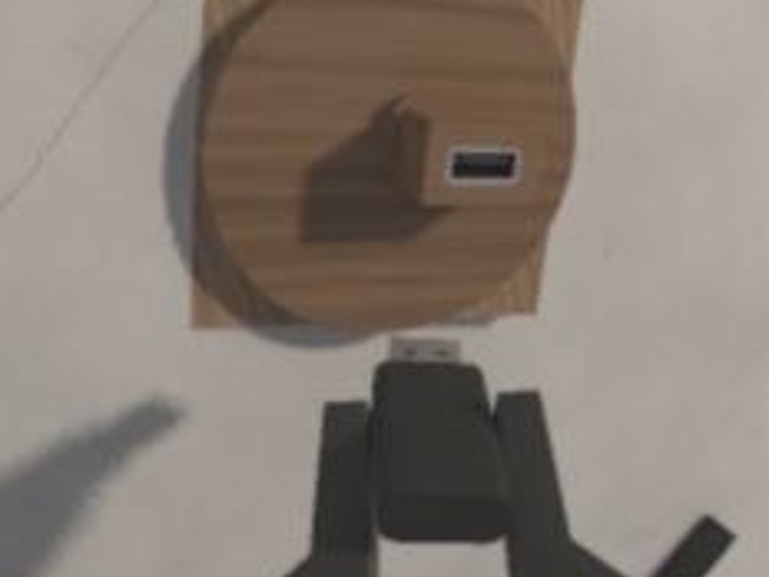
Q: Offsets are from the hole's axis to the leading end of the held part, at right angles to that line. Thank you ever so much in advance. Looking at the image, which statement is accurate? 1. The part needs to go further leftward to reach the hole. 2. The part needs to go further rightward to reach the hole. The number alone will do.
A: 2

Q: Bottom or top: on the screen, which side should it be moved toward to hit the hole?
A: top

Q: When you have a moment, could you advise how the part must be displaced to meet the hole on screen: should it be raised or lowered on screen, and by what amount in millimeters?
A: Raised, 27 mm

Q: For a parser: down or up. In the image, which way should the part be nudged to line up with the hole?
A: up

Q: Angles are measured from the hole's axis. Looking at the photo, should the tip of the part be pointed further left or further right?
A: It should be pointed further left.

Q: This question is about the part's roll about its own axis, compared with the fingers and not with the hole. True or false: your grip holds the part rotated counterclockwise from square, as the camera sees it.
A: False

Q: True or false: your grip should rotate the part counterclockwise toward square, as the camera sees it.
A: True

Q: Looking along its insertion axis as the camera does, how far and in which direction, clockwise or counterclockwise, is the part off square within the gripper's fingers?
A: It's 8° clockwise off square in the fingers.
